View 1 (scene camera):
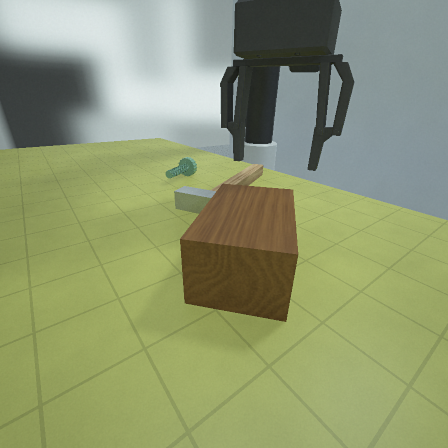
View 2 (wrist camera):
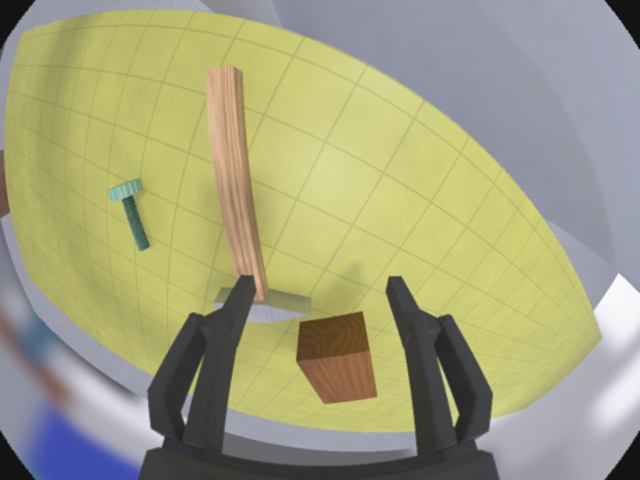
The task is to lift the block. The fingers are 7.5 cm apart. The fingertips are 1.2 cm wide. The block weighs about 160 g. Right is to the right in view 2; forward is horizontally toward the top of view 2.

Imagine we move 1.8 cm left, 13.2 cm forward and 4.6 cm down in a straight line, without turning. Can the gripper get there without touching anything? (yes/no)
no
